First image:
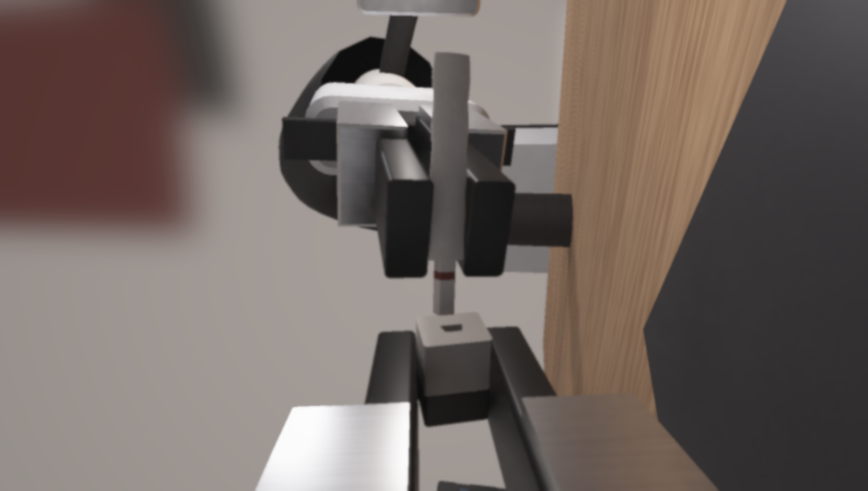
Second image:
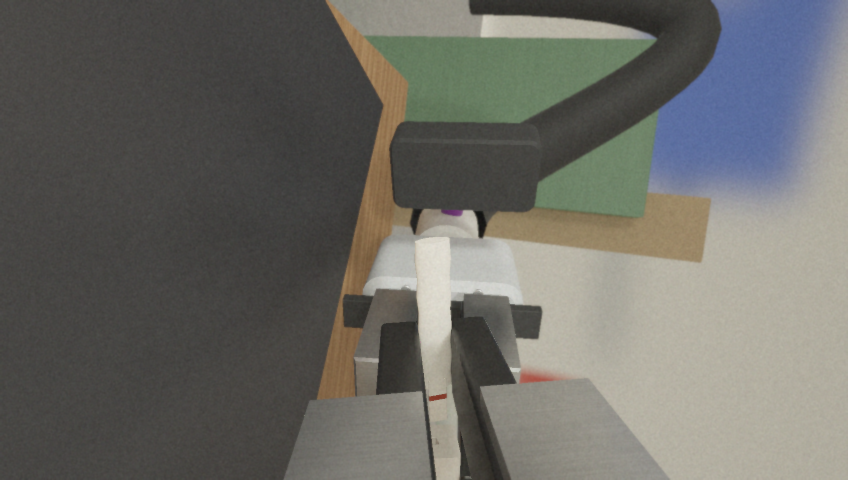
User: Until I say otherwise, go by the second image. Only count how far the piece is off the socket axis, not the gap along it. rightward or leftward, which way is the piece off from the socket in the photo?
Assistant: rightward
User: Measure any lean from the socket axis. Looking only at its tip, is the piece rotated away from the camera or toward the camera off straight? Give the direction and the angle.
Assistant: Away from the camera, 12°
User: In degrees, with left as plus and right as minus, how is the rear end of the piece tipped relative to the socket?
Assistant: +2°
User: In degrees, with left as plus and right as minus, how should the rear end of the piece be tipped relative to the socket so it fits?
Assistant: -2°
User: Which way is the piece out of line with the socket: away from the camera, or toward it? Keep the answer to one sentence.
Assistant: It is out of line away from the camera.
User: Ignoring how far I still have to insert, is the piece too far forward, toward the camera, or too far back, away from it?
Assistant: It's too far back.
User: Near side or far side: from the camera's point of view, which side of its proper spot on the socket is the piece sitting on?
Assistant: Far side
